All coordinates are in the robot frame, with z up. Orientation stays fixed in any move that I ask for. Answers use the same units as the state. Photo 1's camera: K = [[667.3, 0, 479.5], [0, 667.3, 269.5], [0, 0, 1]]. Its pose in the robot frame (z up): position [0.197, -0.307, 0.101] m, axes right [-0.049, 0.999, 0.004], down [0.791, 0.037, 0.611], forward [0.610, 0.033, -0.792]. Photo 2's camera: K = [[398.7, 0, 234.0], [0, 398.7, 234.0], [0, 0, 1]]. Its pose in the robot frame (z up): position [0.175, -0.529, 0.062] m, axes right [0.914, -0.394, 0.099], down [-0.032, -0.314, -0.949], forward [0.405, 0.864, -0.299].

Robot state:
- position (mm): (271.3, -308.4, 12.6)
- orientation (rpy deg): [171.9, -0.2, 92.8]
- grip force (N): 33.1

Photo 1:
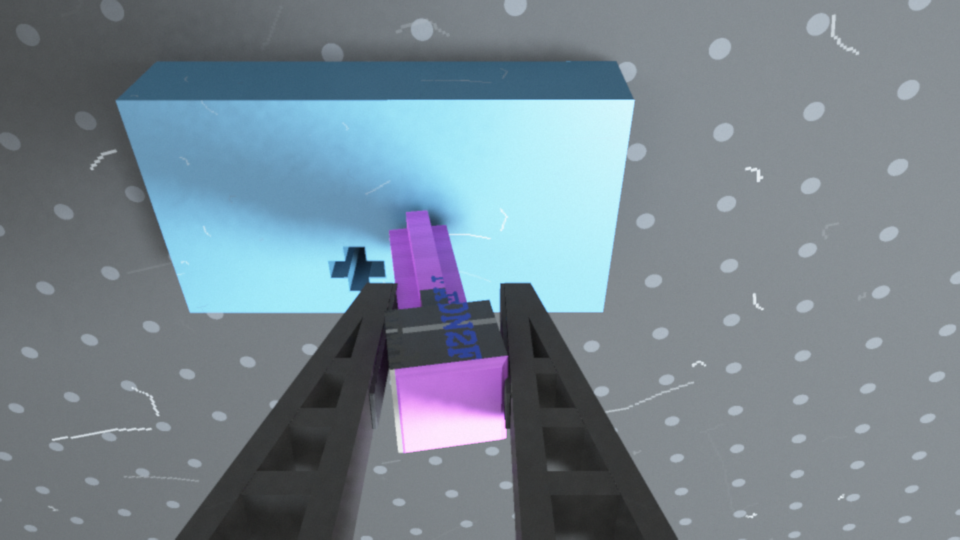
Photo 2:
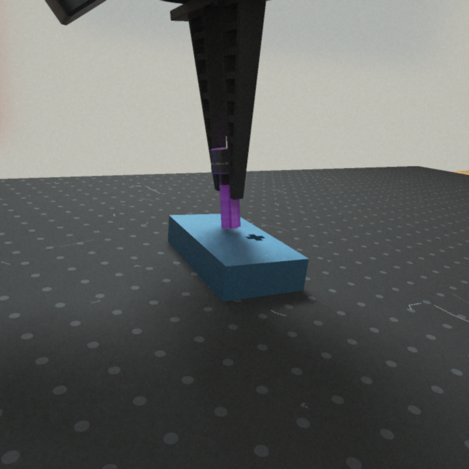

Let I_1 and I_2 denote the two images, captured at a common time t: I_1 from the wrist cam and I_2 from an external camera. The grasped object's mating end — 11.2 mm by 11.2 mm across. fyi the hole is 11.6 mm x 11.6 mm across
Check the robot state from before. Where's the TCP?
(271.3, -308.4, 12.6)

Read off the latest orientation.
[171.9, -0.2, 92.8]

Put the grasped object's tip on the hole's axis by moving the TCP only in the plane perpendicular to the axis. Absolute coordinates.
(282.0, -321.4, 12.6)
